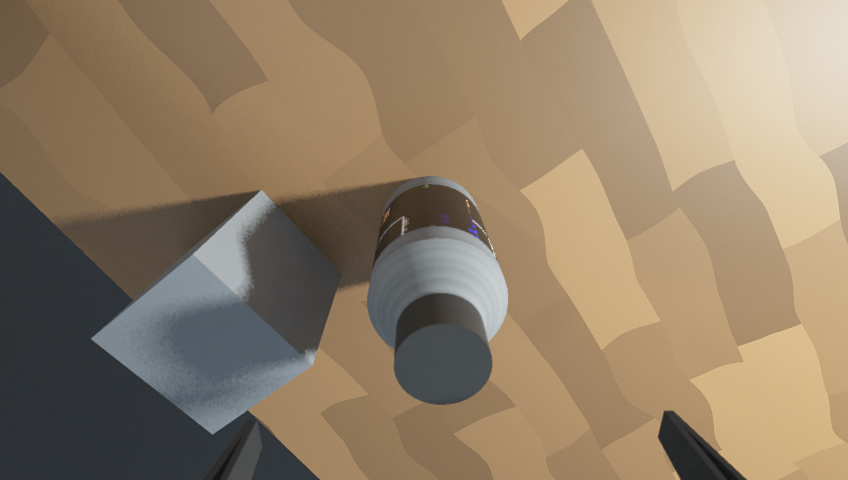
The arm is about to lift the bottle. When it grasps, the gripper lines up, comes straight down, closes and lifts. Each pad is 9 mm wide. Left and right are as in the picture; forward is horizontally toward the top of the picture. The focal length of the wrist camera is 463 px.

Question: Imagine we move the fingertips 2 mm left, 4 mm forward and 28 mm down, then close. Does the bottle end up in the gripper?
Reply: Yes.

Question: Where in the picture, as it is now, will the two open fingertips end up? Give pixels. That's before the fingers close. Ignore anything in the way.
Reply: [279, 350] and [611, 343]

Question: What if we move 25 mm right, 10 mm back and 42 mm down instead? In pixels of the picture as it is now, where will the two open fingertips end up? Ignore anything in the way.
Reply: [374, 359] and [666, 353]

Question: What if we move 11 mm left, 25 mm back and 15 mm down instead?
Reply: [250, 458] and [585, 450]
